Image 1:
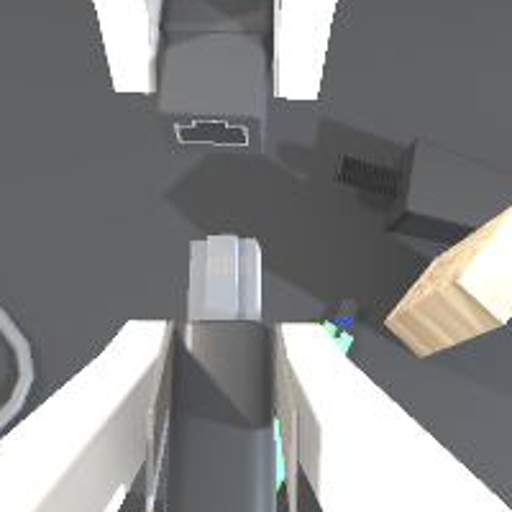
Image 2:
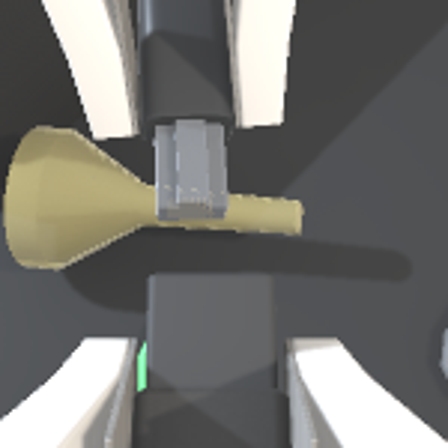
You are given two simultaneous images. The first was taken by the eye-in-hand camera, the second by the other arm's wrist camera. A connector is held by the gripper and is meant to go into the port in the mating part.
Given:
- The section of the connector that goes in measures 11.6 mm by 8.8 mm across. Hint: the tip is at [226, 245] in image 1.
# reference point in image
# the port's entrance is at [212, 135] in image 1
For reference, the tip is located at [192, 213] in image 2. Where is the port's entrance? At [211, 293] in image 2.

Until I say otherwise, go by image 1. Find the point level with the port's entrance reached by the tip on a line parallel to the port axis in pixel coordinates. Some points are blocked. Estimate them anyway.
[232, 157]

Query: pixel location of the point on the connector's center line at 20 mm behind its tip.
[224, 362]

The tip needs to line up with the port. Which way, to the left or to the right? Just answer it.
Left

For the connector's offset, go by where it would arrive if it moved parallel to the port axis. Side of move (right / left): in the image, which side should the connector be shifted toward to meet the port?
Left

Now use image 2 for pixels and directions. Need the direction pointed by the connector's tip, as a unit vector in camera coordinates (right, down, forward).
[0.06, 0.88, -0.47]

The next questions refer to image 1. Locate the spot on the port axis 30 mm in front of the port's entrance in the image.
[196, 307]

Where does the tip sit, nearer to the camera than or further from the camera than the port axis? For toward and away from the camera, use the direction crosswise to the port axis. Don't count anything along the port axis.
Further

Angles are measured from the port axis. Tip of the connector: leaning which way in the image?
Left

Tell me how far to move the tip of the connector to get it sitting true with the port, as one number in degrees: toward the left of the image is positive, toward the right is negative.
-3°

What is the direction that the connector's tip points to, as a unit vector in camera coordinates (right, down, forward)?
[0.01, -0.83, 0.56]

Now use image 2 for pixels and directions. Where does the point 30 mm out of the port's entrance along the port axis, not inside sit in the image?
[211, 116]

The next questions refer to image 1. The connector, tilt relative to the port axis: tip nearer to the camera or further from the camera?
Further

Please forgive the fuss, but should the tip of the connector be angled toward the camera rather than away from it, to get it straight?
Yes

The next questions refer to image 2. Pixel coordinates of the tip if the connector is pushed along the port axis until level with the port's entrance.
[191, 313]

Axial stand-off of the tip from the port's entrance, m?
0.0169 m

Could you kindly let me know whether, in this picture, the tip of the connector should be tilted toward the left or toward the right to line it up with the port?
The tip should be tilted toward the left.

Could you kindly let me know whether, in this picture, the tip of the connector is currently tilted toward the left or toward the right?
The tip is tilted toward the right.

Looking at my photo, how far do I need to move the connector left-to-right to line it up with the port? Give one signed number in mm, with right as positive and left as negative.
+3.0 mm
